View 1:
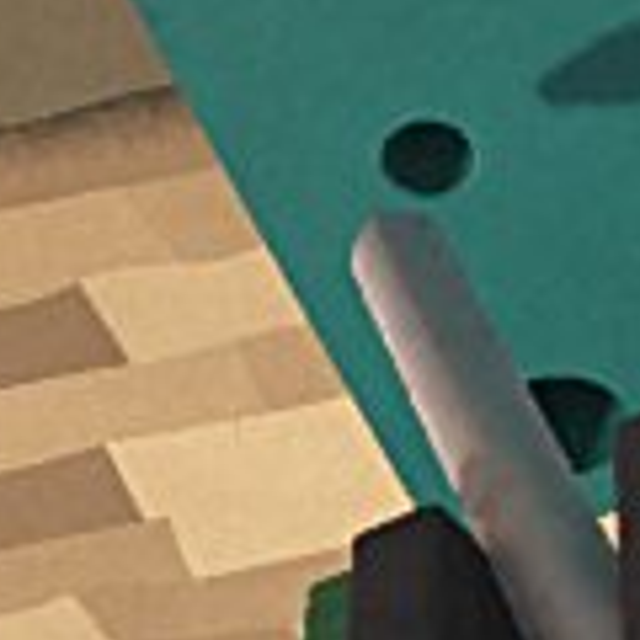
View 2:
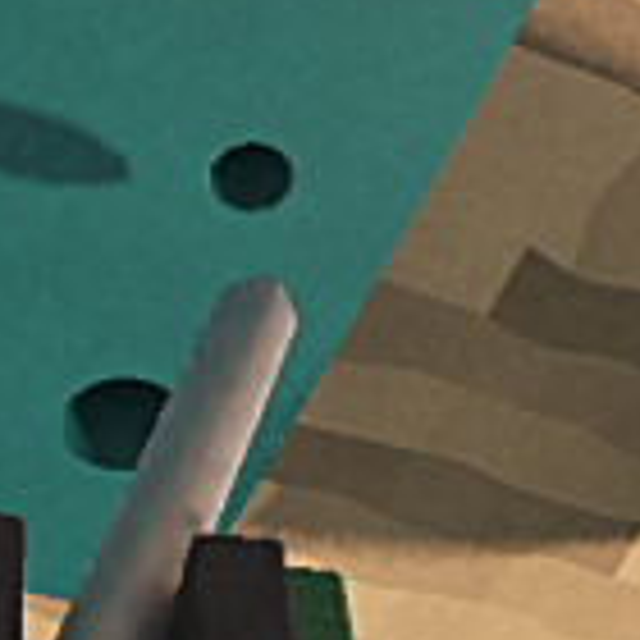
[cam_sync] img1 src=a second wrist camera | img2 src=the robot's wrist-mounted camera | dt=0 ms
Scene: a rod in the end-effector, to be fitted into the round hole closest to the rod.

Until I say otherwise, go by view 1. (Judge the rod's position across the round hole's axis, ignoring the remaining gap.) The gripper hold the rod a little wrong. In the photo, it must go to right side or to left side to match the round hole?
Right side
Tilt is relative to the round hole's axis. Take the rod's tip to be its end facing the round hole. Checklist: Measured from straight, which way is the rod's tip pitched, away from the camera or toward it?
The tip is pitched 11.2° away from the camera.
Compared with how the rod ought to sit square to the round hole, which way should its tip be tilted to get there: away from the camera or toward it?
Toward it
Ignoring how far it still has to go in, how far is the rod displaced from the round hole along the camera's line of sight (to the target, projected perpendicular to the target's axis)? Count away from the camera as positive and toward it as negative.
-2.2 mm
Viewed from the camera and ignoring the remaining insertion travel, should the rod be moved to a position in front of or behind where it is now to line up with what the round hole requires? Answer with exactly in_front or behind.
behind
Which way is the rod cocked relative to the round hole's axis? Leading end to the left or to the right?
left
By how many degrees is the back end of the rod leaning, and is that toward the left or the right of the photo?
15.9°, toward the right.
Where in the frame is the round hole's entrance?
[428, 160]
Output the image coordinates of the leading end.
[385, 227]
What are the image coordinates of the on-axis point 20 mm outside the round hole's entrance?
[418, 336]
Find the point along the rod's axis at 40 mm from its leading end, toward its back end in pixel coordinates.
[553, 558]
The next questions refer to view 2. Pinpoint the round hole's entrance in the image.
[250, 178]
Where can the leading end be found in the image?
[265, 289]
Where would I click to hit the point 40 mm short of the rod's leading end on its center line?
[123, 612]
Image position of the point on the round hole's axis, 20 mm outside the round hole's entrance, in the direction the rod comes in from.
[272, 325]
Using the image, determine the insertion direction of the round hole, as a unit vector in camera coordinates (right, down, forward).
[-0.03, -0.56, 0.83]
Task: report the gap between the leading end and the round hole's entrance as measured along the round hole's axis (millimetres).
11.0 mm
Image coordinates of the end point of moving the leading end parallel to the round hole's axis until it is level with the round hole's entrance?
[253, 211]
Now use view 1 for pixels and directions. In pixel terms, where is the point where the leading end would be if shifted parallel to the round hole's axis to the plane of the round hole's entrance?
[392, 135]
